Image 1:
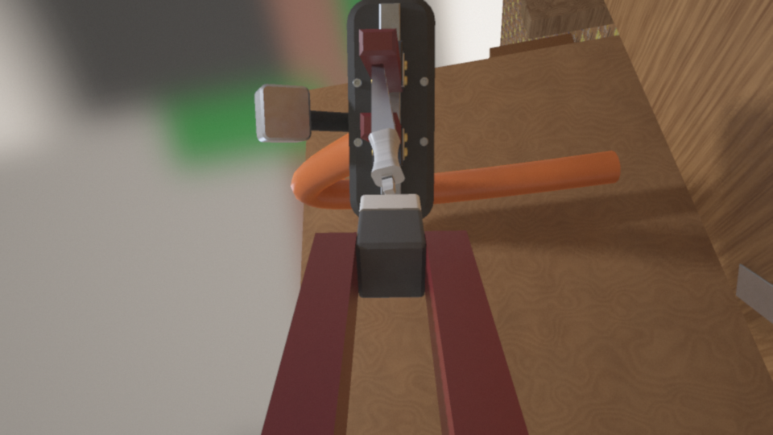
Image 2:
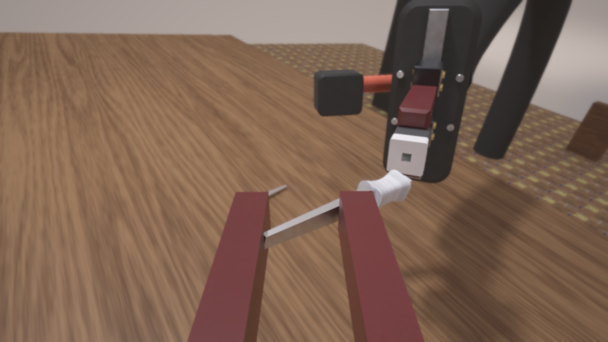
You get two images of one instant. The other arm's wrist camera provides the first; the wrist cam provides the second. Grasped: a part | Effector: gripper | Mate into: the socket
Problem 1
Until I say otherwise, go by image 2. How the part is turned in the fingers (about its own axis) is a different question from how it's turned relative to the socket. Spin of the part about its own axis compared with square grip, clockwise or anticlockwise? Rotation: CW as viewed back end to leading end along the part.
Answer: Clockwise

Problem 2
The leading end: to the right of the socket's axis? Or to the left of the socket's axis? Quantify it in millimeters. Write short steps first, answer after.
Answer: Leading end at (407, 181), socket at (406, 157)
Gap along the axis ≈ 23.5 mm
Pushed straight in, it lands at (414, 158)
Its miss has a component of 7.7 px to the right
Scale that way ≈ 2.41 px/mm
Offset = 7.7 / 2.41 = 3.2 mm
Answer: Right, 3.2 mm

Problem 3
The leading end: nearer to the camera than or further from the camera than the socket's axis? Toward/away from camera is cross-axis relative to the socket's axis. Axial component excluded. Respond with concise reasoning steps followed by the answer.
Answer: Image 2: leading end at (407, 181), socket at (406, 157)
Image 1: leading end at (389, 192), socket at (390, 220)
Let g be the gap along the axis, d the offset away from image 2's camera, and s the offset to the right in image 2
s ≈ 3.2 mm
In image 2 it looks 8.2 mm out along the axis: 0.38 g + 0.93 d - 0.03 s = 8.2
In image 1 it looks 8.9 mm out along the axis: 0.5 g + 0.13 d - 0.86 s = 8.9
Solving: g = 23.5 mm, d = -0.7 mm
Answer: Nearer

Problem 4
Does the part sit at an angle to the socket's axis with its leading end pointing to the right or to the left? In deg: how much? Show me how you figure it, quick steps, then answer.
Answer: Leading end at (407, 181)
50 mm back along its center line: (306, 223)
If it were straight, that would be at (382, 264)
The difference has a component of 86.7 px to the left
At about 3.8 px/mm, that's 86.7 / 3.8 = 22.8 mm
Its back end leans asin(22.8 / 50) = 27° that way, so its leading end points to the right
Answer: Right, 27 degrees

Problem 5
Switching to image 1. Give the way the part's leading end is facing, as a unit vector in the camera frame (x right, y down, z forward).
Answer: [0.07, 0.83, -0.55]

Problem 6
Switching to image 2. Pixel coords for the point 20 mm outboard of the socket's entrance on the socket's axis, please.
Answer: (399, 176)

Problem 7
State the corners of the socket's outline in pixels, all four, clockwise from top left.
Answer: (402, 152), (411, 154), (410, 162), (401, 161)

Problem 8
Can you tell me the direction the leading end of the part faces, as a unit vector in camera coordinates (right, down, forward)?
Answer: [0.76, -0.22, 0.61]

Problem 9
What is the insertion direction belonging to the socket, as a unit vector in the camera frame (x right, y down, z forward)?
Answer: [0.38, -0.39, 0.84]

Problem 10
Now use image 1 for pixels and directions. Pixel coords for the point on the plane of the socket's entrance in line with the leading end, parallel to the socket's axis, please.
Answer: (389, 230)

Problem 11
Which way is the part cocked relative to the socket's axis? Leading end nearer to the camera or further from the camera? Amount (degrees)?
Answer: Further, 27 degrees

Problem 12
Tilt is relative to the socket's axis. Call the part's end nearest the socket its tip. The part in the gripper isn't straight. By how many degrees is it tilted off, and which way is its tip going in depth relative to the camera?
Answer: 27°, tip away from the camera
